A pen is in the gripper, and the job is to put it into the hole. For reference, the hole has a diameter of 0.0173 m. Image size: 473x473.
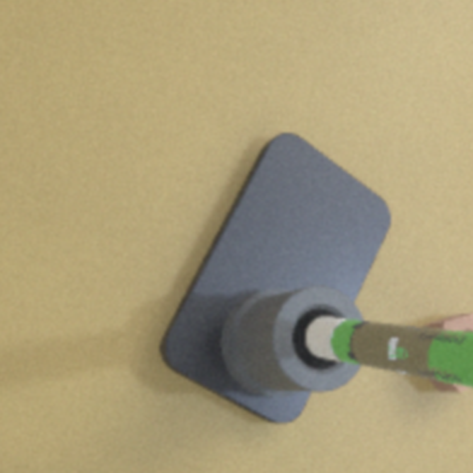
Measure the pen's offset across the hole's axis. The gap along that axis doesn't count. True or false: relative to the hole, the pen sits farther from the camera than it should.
False
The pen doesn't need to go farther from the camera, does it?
Yes, it does.
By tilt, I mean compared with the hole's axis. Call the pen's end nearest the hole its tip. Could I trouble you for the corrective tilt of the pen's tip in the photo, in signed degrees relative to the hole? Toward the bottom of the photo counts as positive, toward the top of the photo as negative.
+7°
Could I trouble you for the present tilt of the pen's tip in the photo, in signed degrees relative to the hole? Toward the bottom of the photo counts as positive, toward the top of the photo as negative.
-7°
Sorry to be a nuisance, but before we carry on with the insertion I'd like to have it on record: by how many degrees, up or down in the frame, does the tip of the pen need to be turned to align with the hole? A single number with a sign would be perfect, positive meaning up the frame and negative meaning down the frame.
-7°
